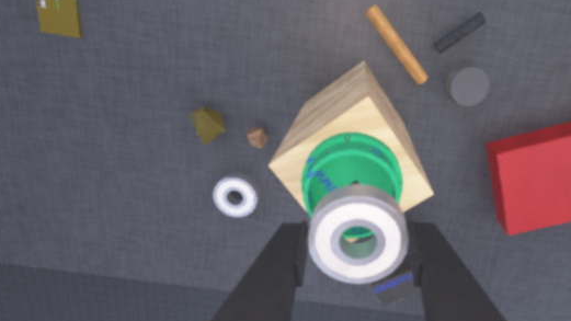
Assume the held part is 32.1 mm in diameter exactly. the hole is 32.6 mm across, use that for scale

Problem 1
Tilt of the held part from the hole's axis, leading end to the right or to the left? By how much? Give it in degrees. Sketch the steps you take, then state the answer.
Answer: Leading end at (357, 227)
10 mm back along its center line: (358, 243)
If it were straight, that would be at (357, 243)
The difference has a component of 0.1 px to the right
At about 3.17 px/mm, that's 0.1 / 3.17 = 0.0 mm
Its back end leans asin(0.0 / 10) = 0° that way
Answer: 0°

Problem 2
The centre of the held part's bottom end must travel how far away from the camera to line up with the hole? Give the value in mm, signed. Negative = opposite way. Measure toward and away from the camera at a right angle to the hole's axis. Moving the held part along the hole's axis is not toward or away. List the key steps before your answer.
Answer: Leading end at (357, 227), hole at (351, 196)
Gap along the axis ≈ 16.0 mm
Pushed straight in, it lands at (357, 207)
Its miss has a component of 10.1 px further from the camera
Scale that way ≈ 2.43 px/mm
Offset = 10.1 / 2.43 = 4.2 mm
Answer: -4.2
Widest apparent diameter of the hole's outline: 88 px
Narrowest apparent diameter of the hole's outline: 80 px
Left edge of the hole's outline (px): (307, 196)
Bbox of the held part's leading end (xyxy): [310, 184, 405, 267]
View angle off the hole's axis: 25°
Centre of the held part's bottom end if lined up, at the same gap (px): (351, 216)
